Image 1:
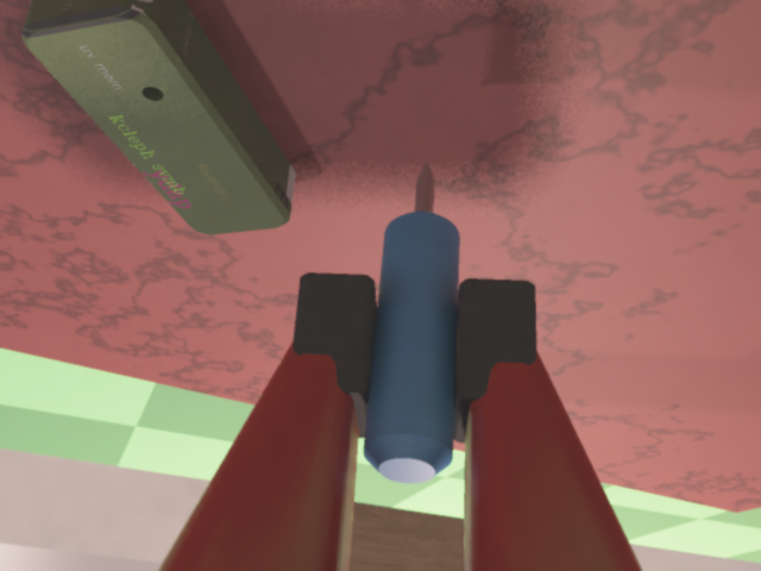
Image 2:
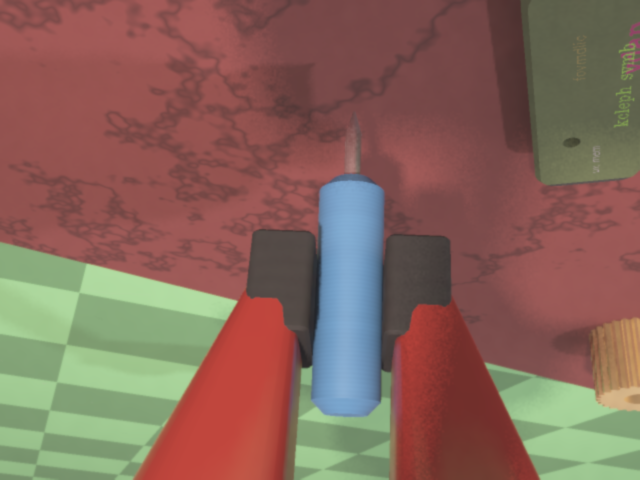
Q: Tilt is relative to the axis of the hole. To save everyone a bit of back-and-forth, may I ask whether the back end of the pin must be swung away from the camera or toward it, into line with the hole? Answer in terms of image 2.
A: Toward
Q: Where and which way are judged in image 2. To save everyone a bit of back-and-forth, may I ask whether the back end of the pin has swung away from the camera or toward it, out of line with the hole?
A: Away
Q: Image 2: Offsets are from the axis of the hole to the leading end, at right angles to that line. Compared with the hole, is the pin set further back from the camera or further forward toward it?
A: Further forward
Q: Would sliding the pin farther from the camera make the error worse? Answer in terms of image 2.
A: No
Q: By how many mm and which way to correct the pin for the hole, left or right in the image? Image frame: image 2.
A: 37.0 mm right
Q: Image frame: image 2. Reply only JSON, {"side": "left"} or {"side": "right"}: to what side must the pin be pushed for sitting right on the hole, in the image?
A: {"side": "right"}
